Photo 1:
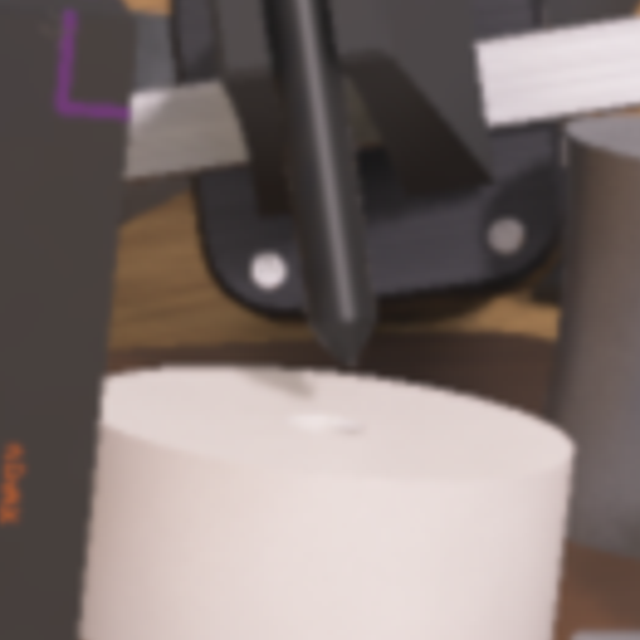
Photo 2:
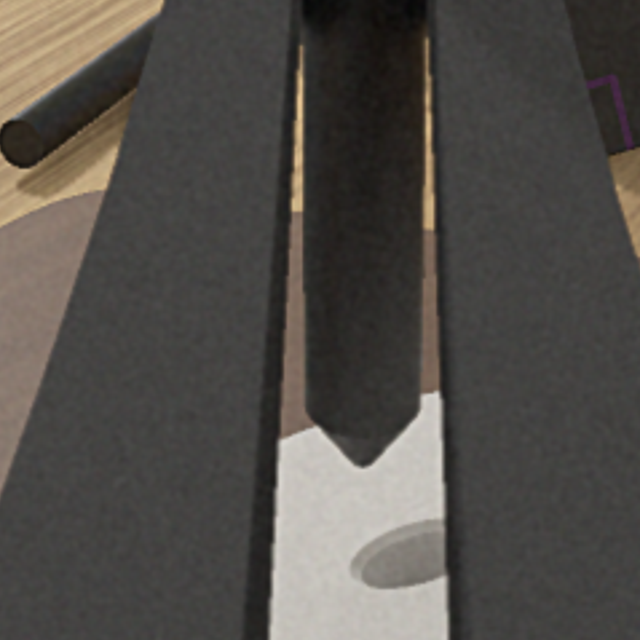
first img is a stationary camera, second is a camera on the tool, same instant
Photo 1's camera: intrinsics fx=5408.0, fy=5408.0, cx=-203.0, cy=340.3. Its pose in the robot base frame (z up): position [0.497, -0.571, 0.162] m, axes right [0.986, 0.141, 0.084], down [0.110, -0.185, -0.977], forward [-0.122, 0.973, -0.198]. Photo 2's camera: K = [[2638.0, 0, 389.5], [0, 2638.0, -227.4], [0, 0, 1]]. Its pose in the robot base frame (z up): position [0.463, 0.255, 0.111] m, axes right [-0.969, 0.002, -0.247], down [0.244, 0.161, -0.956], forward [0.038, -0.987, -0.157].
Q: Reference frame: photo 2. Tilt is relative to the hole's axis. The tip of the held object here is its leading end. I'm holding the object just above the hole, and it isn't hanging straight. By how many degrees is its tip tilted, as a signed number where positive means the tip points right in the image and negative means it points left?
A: -13°

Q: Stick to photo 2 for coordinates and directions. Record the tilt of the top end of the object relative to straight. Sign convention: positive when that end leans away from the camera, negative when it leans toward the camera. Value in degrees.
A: -15°

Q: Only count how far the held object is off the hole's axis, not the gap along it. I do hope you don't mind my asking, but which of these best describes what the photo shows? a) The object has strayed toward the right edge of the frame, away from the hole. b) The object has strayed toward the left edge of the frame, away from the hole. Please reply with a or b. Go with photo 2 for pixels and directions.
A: b

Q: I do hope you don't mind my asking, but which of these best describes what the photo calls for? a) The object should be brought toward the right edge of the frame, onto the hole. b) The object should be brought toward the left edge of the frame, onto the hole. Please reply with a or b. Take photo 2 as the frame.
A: a
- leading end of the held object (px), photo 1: (348, 363)
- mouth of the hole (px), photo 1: (325, 424)
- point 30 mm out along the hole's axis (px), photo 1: (351, 182)
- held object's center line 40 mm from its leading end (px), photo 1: (303, 38)
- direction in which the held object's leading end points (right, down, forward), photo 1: [0.13, 0.99, -0.07]
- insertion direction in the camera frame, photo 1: [-0.08, 0.98, 0.20]
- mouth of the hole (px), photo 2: (416, 552)
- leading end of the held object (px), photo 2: (362, 460)
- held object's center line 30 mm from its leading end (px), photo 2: (364, 94)
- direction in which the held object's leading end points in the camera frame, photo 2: [-0.01, 0.92, 0.38]
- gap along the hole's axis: 8 mm
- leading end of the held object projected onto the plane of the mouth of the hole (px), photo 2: (389, 560)
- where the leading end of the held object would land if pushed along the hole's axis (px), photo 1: (341, 426)

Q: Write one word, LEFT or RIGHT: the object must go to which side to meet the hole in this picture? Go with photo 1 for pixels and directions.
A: LEFT
